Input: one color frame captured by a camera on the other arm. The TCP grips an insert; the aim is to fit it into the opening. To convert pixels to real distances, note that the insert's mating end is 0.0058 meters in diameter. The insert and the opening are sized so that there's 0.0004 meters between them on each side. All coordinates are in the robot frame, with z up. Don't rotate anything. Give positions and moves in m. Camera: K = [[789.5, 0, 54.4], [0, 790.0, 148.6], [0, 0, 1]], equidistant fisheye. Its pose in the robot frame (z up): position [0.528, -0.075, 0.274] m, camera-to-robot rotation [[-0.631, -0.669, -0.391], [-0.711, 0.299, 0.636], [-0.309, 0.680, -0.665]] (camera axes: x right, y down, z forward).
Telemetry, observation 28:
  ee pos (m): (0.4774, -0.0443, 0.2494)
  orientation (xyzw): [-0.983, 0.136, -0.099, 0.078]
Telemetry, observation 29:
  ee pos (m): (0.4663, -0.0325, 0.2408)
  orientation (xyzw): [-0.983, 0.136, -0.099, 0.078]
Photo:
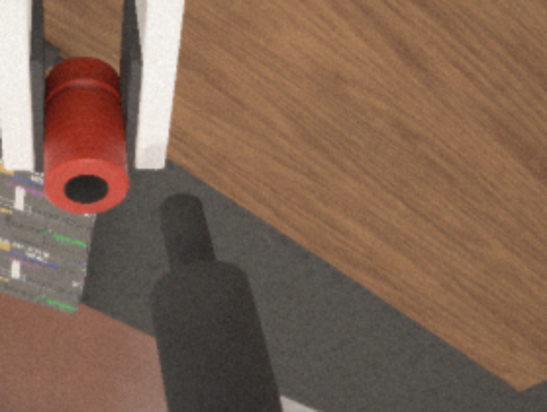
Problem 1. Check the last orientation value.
[-0.983, 0.136, -0.099, 0.078]

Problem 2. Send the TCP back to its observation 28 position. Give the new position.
(0.4774, -0.0443, 0.2494)

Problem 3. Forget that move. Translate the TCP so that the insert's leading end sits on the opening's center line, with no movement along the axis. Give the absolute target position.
(0.4679, -0.0191, 0.2442)
